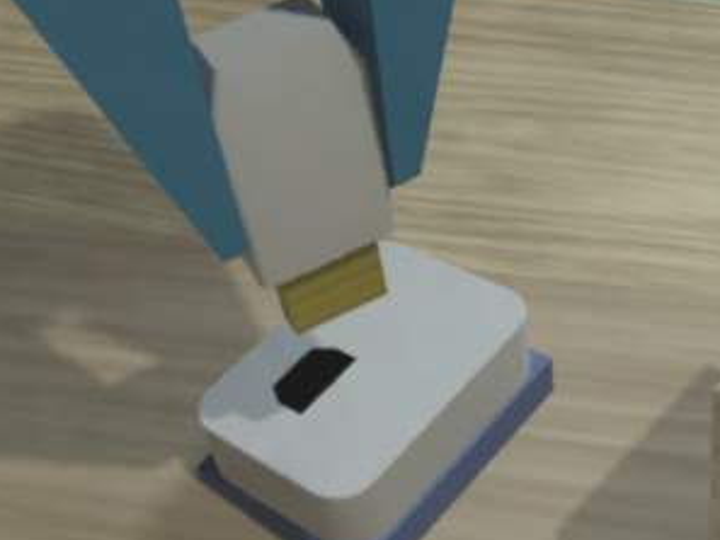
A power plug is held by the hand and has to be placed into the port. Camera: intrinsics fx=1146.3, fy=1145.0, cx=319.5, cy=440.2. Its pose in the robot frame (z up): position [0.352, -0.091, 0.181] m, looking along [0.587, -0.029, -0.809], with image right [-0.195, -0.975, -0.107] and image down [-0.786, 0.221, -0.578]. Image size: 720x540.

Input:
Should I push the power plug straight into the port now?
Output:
No. Twist the power plug 25 deg anticlockwise, as seen from its rear end. Move the power plug 7 mm to the left and 13 mm further from the camera. Then guide it straight in.
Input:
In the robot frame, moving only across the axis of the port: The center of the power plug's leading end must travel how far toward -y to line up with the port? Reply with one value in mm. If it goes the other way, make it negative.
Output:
-7
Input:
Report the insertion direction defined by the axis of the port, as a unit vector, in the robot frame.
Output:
[-0.08, -0.07, -0.99]
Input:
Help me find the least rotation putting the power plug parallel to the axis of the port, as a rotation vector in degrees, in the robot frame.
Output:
[1, 1, 0]
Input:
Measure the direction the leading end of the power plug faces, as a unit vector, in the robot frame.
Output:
[-0.07, -0.08, -0.99]
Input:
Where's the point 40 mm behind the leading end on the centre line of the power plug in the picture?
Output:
(272, 72)
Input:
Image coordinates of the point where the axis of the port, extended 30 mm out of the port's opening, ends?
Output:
(274, 250)
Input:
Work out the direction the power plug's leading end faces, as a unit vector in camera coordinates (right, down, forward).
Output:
[0.19, 0.61, 0.77]
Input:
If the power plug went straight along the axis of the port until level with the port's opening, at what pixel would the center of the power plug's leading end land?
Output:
(361, 420)
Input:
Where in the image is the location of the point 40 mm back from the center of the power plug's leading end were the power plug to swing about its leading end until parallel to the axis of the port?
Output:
(274, 69)
